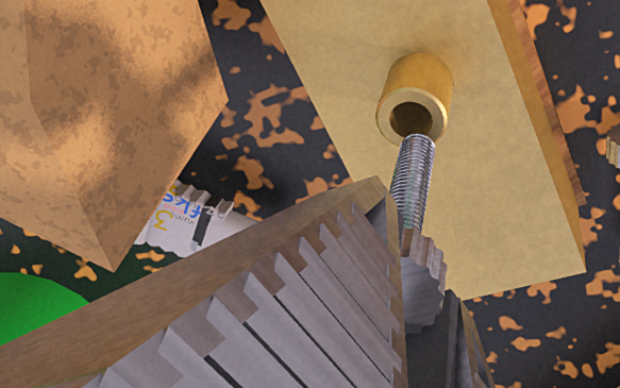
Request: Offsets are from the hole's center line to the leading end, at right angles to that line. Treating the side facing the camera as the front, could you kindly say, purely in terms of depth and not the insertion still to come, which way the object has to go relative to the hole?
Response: Toward the front
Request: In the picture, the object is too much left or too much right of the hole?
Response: Too much right
